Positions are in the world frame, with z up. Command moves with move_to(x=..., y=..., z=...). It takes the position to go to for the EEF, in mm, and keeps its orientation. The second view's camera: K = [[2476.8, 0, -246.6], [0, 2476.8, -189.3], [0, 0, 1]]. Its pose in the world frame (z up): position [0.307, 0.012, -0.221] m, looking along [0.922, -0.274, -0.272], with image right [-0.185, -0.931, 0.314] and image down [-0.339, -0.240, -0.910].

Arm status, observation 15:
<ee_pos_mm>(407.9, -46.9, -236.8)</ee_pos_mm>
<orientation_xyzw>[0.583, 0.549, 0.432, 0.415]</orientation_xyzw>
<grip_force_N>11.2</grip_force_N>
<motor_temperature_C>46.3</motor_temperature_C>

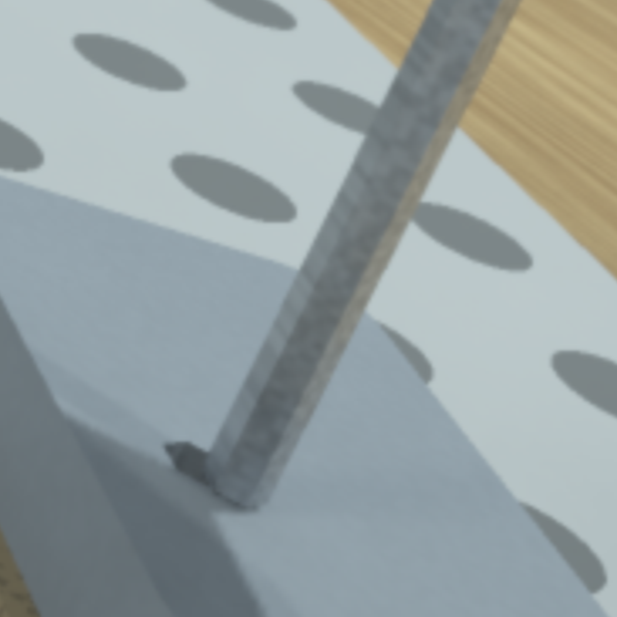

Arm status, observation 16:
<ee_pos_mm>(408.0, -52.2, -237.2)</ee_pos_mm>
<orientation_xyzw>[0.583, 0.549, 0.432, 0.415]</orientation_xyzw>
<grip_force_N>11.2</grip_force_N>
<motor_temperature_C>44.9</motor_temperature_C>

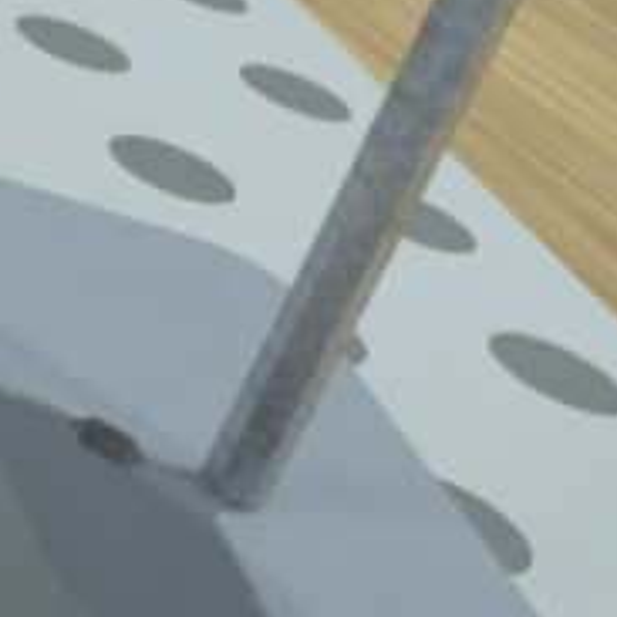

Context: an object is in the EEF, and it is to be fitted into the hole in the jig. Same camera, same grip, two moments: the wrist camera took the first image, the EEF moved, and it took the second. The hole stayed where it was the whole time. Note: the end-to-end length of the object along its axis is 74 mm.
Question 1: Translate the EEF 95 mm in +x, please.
move_to(x=503.0, y=-52.2, z=-237.2)
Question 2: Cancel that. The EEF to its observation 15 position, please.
move_to(x=407.9, y=-46.9, z=-236.8)
